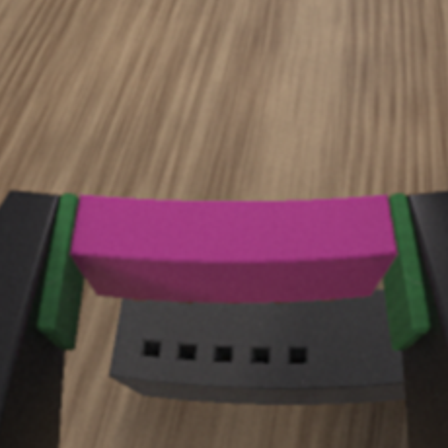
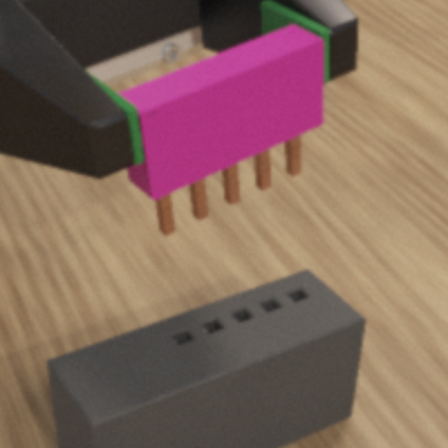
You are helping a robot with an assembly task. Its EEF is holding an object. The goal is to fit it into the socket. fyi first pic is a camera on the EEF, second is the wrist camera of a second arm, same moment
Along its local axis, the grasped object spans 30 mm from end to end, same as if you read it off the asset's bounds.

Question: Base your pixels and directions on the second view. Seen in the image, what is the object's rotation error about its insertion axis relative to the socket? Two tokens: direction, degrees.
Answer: anticlockwise 4
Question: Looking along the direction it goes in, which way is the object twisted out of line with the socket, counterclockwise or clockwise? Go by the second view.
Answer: It's twisted 4° counterclockwise out of line.
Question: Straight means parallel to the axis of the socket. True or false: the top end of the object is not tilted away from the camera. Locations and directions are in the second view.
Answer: True
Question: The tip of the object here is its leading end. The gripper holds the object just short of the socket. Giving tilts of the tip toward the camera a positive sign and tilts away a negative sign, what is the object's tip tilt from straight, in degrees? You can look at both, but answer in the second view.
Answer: -4°
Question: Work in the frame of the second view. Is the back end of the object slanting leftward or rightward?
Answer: It slants leftward.
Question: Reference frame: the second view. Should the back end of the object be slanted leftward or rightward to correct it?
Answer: It should be slanted rightward.
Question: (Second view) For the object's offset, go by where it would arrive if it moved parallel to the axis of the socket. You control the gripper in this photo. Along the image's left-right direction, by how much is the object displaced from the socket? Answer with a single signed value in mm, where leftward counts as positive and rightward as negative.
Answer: +2.9 mm
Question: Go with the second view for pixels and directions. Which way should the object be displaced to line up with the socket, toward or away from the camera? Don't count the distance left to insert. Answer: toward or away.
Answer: away
